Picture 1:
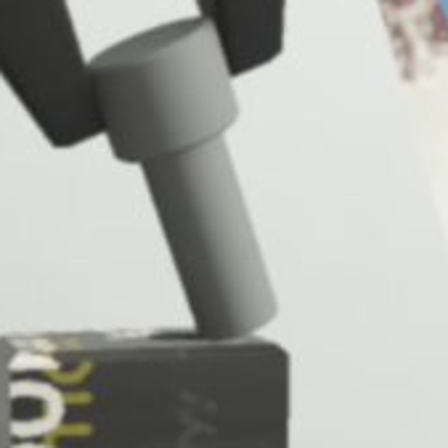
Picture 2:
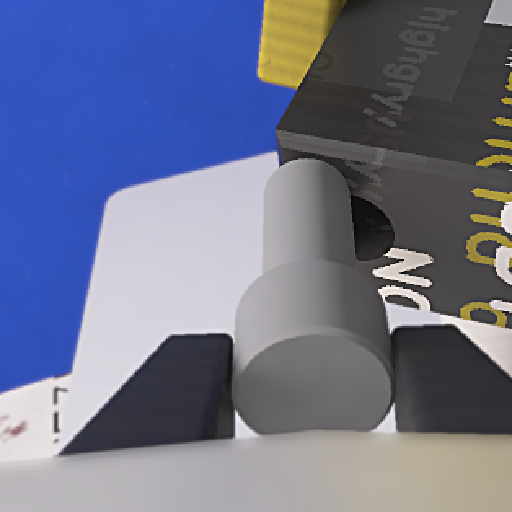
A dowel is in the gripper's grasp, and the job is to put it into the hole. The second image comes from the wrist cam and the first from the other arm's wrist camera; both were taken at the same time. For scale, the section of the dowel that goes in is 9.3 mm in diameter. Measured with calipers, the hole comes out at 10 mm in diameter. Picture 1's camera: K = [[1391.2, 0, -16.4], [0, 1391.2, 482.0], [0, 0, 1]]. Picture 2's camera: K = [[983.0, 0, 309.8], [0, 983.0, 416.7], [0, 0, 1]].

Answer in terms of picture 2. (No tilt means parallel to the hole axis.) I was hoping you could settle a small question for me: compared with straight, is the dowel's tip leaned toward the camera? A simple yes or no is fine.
No

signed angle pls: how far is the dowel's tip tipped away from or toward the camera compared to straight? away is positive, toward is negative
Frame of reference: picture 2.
+20°

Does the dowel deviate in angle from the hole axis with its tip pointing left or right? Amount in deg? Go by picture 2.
15 degrees left

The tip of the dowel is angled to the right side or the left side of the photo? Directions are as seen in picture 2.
It is angled to the left side.

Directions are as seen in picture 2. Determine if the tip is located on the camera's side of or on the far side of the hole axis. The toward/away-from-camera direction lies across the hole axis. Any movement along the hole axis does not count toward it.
Camera's side
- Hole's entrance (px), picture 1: (189, 336)
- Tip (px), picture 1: (238, 321)
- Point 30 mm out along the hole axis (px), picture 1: (190, 66)
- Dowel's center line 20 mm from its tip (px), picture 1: (183, 154)
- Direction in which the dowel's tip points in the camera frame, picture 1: [0.37, 0.83, 0.41]
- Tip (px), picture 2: (306, 198)
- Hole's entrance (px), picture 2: (352, 228)
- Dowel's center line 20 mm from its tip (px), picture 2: (310, 307)
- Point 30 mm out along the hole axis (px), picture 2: (255, 440)
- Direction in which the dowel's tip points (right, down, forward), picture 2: [-0.02, -0.67, 0.74]
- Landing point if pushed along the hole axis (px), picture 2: (313, 185)
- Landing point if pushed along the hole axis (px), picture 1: (237, 339)

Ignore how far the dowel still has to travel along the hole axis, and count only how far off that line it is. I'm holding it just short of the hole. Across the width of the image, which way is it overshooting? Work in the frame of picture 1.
To the right.

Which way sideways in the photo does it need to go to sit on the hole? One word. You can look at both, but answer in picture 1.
left

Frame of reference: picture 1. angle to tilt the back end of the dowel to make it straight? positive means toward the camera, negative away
-17°

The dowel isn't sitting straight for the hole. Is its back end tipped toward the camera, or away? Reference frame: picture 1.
Toward
